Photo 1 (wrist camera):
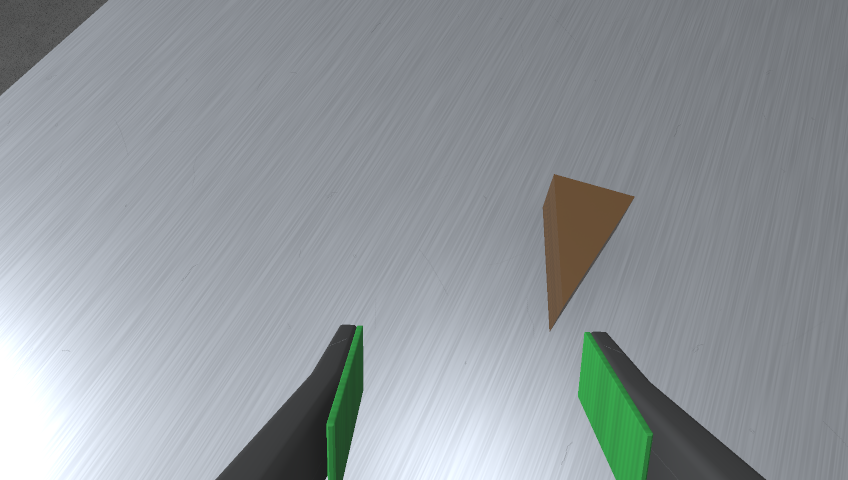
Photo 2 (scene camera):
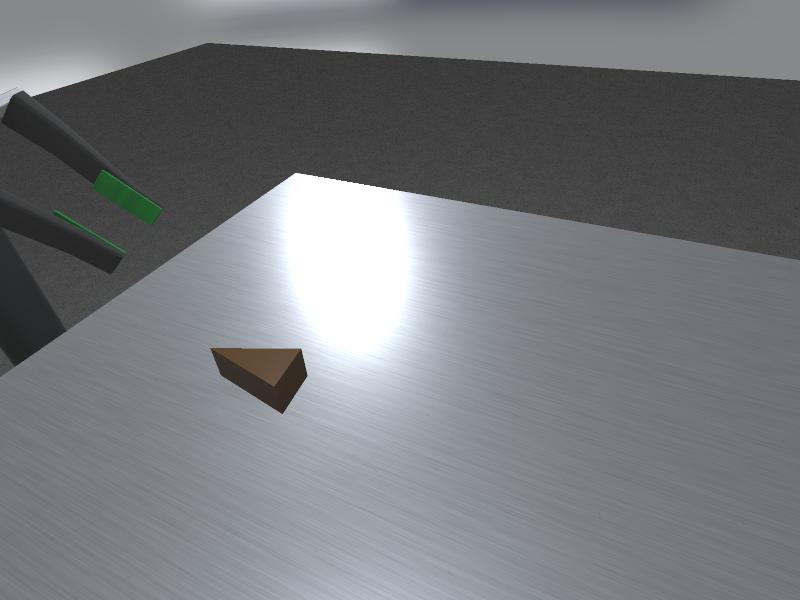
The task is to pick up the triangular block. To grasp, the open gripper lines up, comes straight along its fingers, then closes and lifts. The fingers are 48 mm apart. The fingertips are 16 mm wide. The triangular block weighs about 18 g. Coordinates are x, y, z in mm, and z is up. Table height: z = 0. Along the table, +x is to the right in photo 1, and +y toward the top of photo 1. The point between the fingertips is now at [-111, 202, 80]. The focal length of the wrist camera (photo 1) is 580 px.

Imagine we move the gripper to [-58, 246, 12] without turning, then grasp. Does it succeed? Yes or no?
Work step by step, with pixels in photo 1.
Open fingertips: [534, 298] and [667, 302]
Their height above the table: 12 mm
Way in: clear.
The fingers overlap it by 13 mm from their tips.
Width at the pads: 8 mm
Once gripped, the pads press on it about 15° from head-on.
Weight: about 18 g
Center of mass: [576, 238]
The pads can hold that.
Answer: Yes

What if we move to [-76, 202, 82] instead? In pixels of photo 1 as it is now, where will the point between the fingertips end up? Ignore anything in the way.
[636, 357]

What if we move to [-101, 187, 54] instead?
[510, 452]

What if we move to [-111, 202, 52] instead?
[463, 393]

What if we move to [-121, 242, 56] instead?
[428, 251]

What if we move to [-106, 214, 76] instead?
[492, 318]

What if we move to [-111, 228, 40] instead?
[458, 319]

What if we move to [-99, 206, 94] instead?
[537, 317]
